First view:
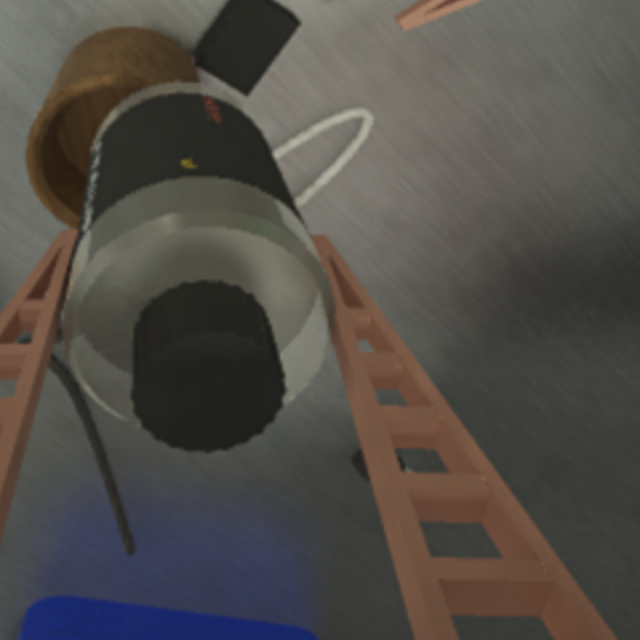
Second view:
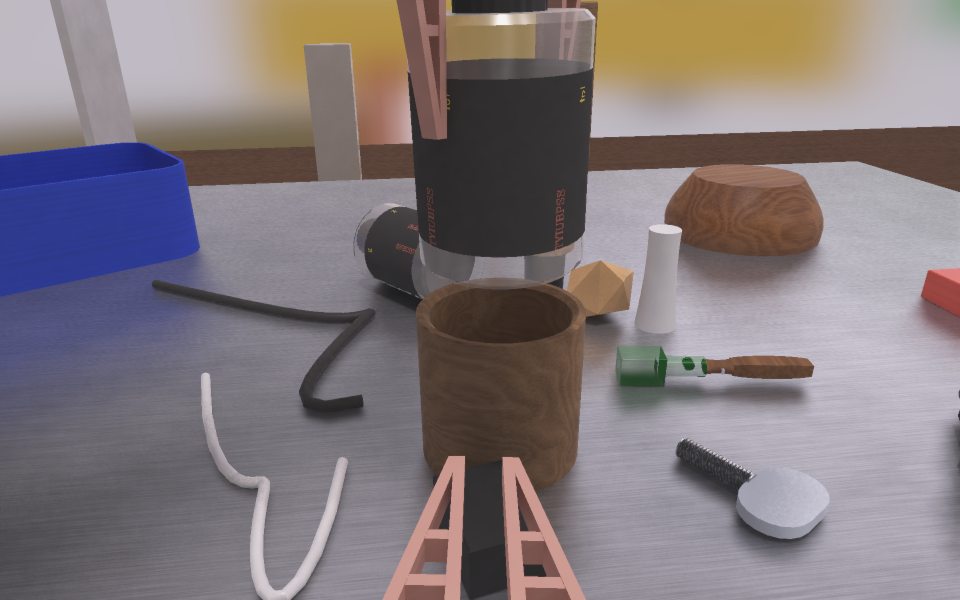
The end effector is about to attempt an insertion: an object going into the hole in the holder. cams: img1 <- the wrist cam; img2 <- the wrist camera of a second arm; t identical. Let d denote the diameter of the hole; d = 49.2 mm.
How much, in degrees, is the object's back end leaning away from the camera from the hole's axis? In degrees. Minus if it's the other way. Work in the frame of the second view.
-2
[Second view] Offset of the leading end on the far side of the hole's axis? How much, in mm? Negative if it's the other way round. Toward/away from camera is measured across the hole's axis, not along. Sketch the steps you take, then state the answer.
The second view: leading end at (501, 258), hole at (500, 308)
The first view: leading end at (179, 162), hole at (118, 162)
Let g be the gap along the axis, d the offset away from the second view's camera, and s the offset to the right in the second view
s ≈ 0.3 mm
In the second view it looks 14.5 mm out along the axis: 0.91 g + 0.41 d = 14.5
In the first view it looks 16.3 mm across the axis (right is positive): -0.71 d - 0.71 s = 16.3
Solving: g = 26.4 mm, d = -23.3 mm
=> -23.3
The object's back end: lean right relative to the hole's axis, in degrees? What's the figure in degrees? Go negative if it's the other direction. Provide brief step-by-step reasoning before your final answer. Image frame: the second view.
Leading end at (501, 258)
50 mm back along its center line: (500, 79)
If it were straight, that would be at (502, 78)
The difference has a component of 2.3 px left
At about 3.83 px/mm, that's 2.3 / 3.83 = 0.6 mm
Its back end leans asin(0.6 / 50) = 1° that way, so its leading end points right
=> -1
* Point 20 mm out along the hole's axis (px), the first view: (112, 195)
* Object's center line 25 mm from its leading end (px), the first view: (185, 211)
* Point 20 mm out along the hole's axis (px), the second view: (500, 252)
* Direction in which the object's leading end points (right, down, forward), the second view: [0.03, 0.90, 0.44]
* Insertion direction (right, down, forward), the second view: [0.01, 0.92, 0.40]
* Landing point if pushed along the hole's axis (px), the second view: (501, 338)
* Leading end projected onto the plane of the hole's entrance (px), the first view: (178, 122)
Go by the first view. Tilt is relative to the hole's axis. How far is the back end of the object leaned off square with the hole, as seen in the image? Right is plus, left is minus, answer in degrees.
2°
